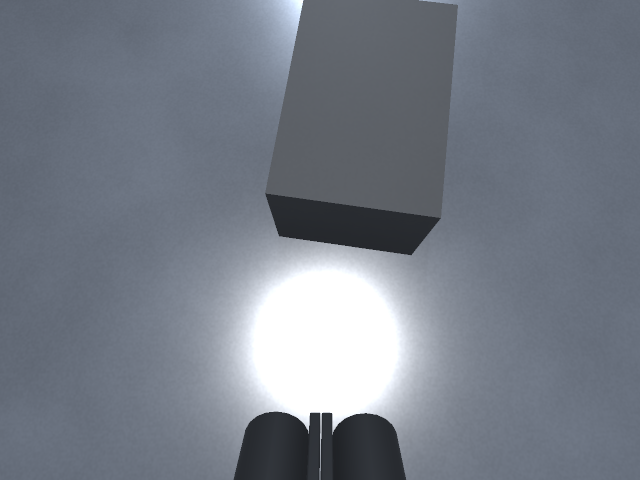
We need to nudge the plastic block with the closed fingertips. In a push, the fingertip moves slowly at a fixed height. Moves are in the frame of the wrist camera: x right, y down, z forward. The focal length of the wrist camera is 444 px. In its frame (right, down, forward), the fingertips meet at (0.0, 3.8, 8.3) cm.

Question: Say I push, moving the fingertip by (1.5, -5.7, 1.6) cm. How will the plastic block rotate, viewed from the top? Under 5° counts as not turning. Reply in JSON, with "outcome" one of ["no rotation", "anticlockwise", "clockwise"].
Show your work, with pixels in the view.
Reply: The push goes from (320, 443) to (387, 157).
In the view, it goes mostly up.
The center of mass is at (361, 129). Projected to the push's height, it's at (362, 125).
The push's line passes right of the center of mass.
Pushing up, right of the center of mass, turns it counterclockwise.
Answer: {"outcome": "anticlockwise"}
